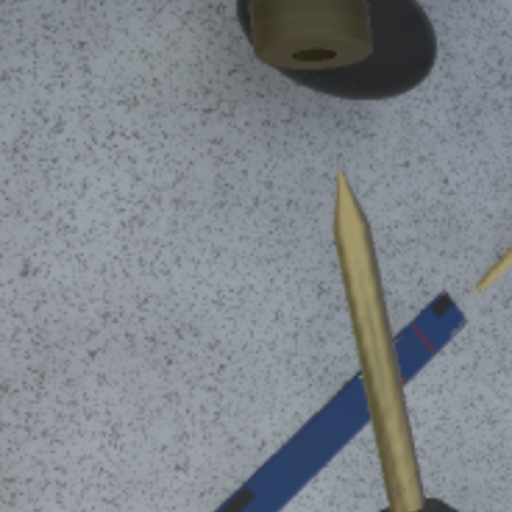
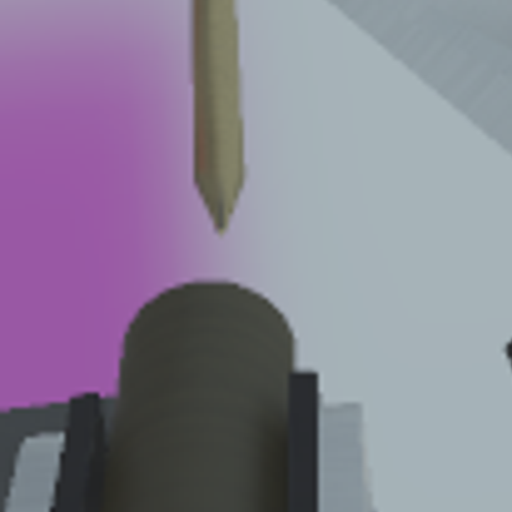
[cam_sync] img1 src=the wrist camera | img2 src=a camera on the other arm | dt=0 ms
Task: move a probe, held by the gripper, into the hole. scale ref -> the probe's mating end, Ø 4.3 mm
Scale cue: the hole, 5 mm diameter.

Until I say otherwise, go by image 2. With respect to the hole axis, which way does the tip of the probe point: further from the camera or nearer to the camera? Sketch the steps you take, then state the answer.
Tip at [221, 232]
30 mm back along its center line: [214, 12]
If it were straight, that would be at [232, 50]
The difference has a component of 38.8 px nearer to the camera
At about 9.51 px/mm, that's 38.8 / 9.51 = 4.1 mm
Its back end leans asin(4.1 / 30) = 8° that way, so its tip points further from the camera
Final answer: Further
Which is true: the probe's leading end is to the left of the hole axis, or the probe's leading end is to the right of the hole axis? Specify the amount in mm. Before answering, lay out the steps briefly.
Tip at [221, 232], hole at [209, 352]
Gap along the axis ≈ 13.3 mm
Pushed straight in, it lands at [215, 335]
Its miss has a component of 4.7 px to the right
Scale that way ≈ 13.52 px/mm
Offset = 4.7 / 13.52 = 0.3 mm
Final answer: Right, 0.3 mm
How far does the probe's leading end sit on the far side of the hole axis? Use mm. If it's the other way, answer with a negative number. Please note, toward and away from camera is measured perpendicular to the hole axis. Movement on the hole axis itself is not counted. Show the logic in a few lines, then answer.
Image 2: tip at [221, 232], hole at [209, 352]
Image 1: tip at [340, 171], hole at [314, 55]
Let g be the gap along the axis, d the offset away from image 2's camera, and s the offset to the right in image 2
s ≈ 0.3 mm
In image 2 it looks 9.1 mm out along the axis: 0.6 g - 0.8 d = 9.1
In image 1 it looks 12.9 mm out along the axis: 0.96 g - 0.11 d - 0.24 s = 12.9
Solving: g = 13.4 mm, d = -1.4 mm
Final answer: -1.4
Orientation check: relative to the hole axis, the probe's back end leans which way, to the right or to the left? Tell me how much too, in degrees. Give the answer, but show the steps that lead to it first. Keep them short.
Tip at [221, 232]
30 mm back along its center line: [214, 12]
If it were straight, that would be at [232, 50]
The difference has a component of 20.7 px to the left
At about 10.57 px/mm, that's 20.7 / 10.57 = 2.0 mm
Its back end leans asin(2.0 / 30) = 4° that way, so its tip points to the right
Final answer: Left, 4°
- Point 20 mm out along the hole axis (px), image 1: [332, 231]
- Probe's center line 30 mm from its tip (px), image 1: [392, 429]
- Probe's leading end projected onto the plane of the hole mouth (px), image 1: [328, 55]
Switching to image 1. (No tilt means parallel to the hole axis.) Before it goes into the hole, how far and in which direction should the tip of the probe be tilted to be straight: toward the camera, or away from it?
7° away from the camera
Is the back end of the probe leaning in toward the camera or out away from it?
away
